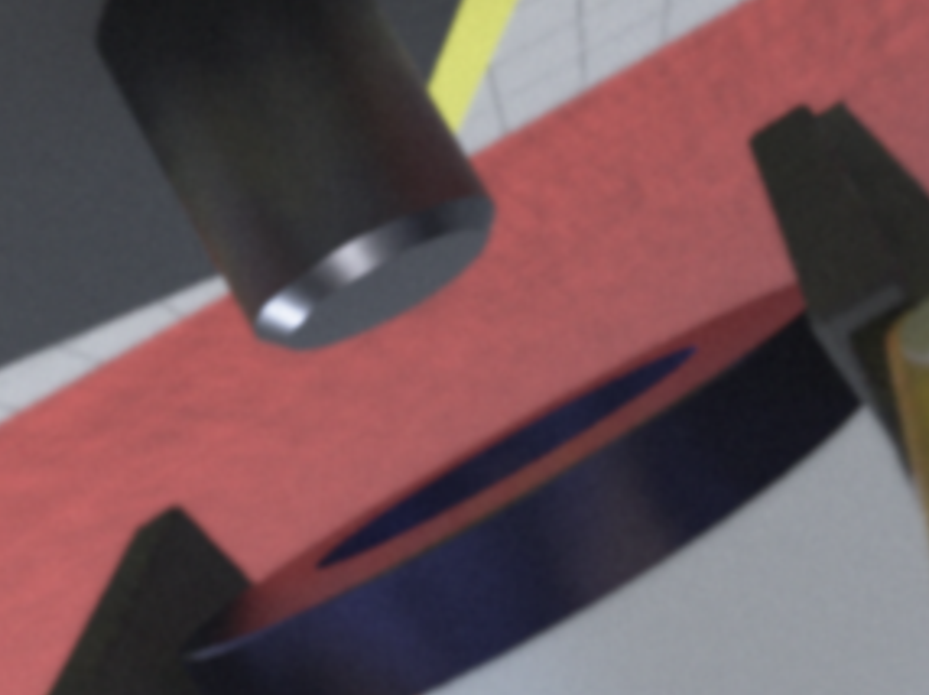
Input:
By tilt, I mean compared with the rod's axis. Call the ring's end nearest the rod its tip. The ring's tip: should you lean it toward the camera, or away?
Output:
away

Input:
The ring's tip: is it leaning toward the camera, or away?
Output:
toward

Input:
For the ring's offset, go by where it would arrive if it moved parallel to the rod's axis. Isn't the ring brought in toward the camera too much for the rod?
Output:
Yes

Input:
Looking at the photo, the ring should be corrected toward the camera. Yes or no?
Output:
No
